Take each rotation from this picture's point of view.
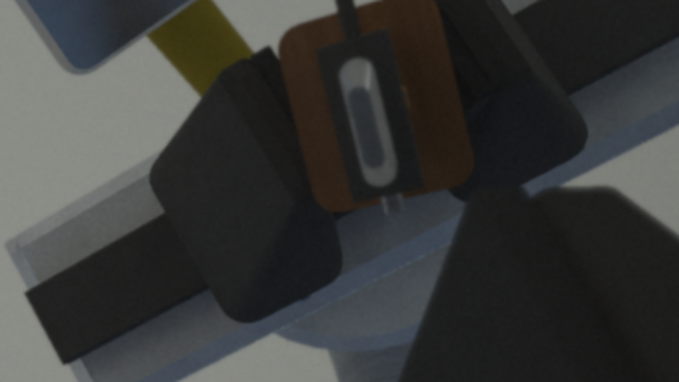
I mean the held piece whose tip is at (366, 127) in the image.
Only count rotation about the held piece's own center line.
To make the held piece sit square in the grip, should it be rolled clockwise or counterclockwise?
counterclockwise

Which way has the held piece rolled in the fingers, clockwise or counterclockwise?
clockwise
